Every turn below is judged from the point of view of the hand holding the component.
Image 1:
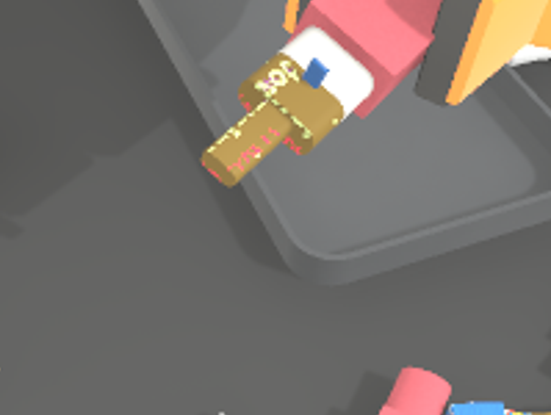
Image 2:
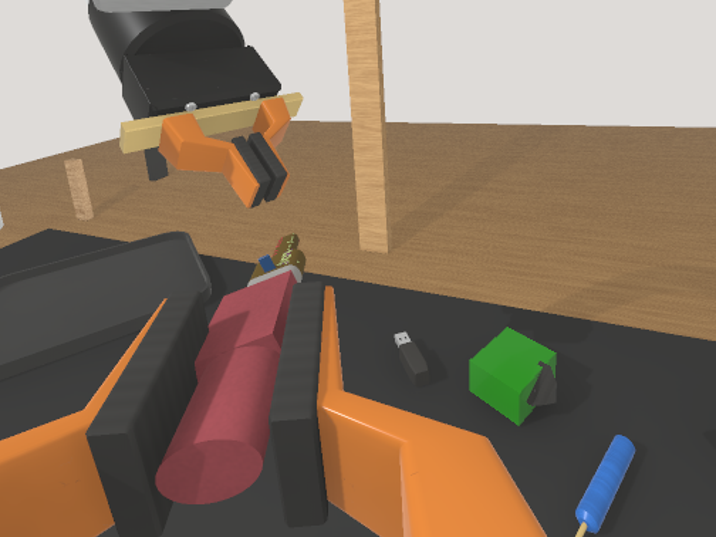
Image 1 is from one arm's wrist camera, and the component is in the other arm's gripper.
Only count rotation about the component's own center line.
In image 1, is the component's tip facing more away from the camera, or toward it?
Toward

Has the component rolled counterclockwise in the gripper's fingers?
Yes

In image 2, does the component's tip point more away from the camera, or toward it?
Away

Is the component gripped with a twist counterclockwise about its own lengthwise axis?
Yes
